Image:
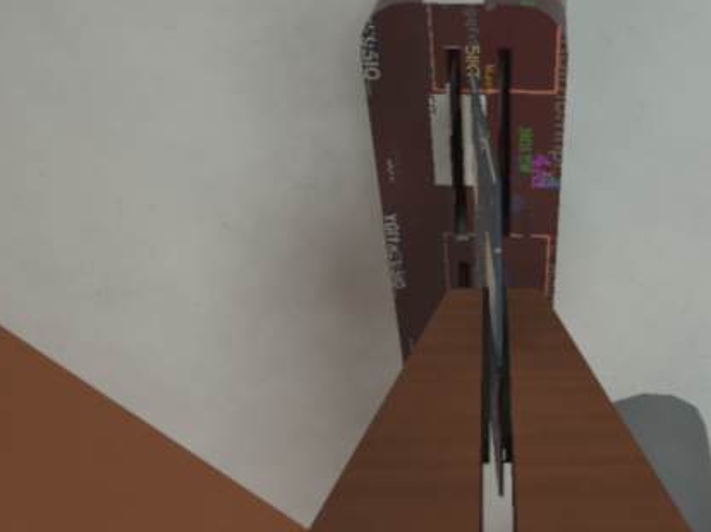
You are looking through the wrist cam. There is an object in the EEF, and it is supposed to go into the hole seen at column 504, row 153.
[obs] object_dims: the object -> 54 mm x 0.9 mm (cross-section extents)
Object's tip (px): (474, 180)
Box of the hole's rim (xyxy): [498, 49, 510, 238]
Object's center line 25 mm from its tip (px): (479, 215)
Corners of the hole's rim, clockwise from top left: (498, 49), (510, 50), (509, 238), (499, 238)
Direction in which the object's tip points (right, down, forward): [-0.08, -0.47, 0.88]
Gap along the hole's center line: 14 mm
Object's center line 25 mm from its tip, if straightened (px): (466, 239)
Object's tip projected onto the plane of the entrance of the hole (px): (478, 151)
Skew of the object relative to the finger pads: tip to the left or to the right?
Left
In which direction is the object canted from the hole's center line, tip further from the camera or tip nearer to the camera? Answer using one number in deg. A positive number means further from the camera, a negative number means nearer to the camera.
15
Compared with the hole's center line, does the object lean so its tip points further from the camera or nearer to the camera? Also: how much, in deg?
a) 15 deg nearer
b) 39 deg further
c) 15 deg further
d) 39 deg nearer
c
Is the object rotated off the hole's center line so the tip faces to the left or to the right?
Left
